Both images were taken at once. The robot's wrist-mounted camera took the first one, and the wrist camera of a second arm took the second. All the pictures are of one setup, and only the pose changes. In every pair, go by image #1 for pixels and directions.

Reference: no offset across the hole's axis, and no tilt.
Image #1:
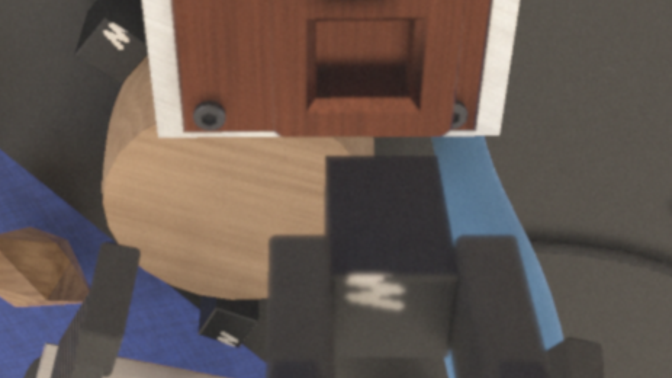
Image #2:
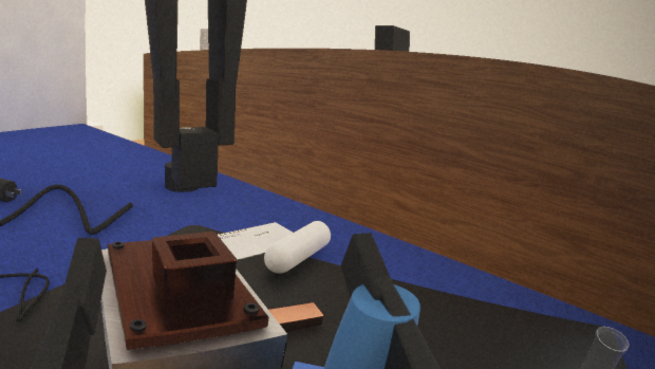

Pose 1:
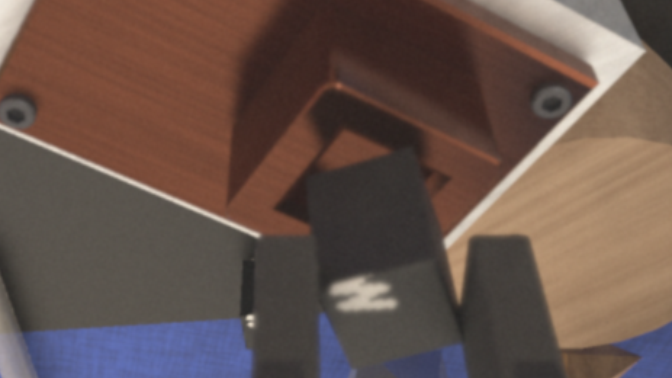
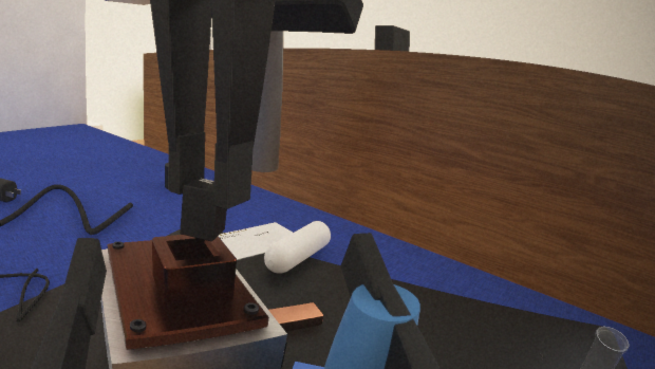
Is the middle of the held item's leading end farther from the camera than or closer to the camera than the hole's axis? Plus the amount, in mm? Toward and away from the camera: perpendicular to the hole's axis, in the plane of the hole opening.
Closer, 5 mm
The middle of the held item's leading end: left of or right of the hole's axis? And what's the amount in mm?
Right, 2 mm
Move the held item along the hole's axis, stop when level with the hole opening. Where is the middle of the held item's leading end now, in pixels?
(371, 168)

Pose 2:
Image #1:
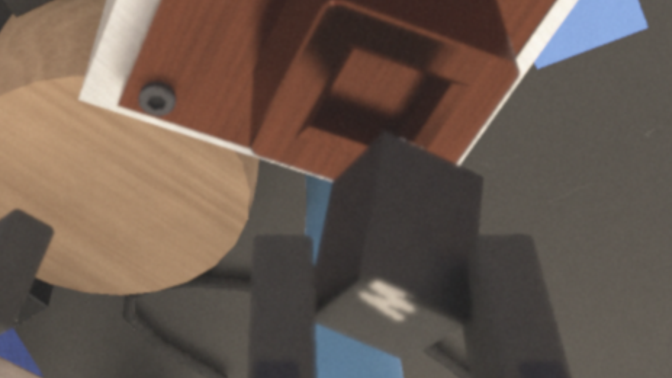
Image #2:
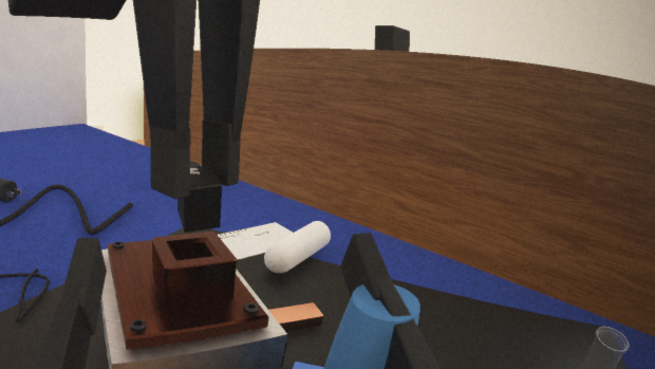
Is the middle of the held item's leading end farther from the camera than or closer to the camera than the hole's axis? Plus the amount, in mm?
Farther, 1 mm
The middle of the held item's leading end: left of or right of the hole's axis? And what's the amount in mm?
Right, 2 mm
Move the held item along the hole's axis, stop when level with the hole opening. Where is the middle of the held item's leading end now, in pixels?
(397, 115)

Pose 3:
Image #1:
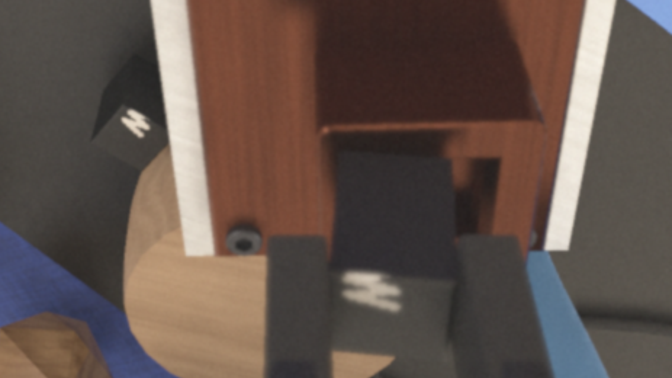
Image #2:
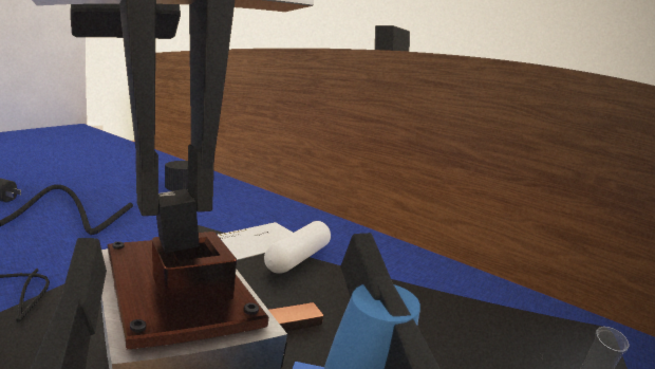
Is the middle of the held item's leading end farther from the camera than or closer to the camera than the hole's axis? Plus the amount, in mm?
Closer, 5 mm
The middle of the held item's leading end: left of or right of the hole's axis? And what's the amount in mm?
Left, 4 mm
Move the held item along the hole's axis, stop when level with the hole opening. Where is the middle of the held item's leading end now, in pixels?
(392, 186)

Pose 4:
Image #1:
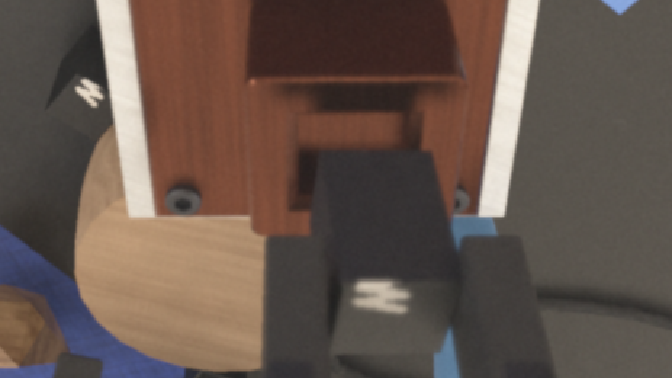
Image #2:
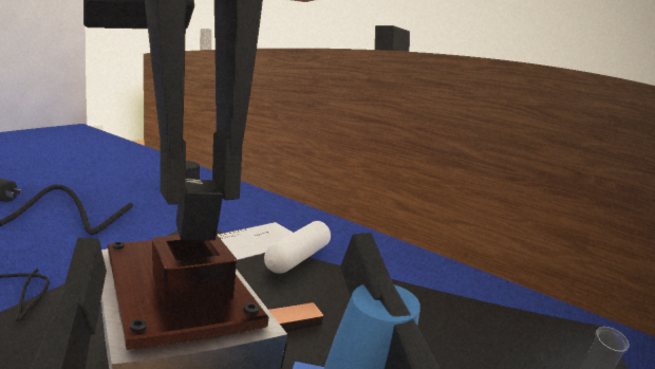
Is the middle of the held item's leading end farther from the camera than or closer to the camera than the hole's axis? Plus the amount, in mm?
Closer, 2 mm
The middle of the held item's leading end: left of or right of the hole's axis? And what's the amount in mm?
Right, 2 mm
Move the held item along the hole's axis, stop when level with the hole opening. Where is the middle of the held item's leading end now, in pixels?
(364, 153)
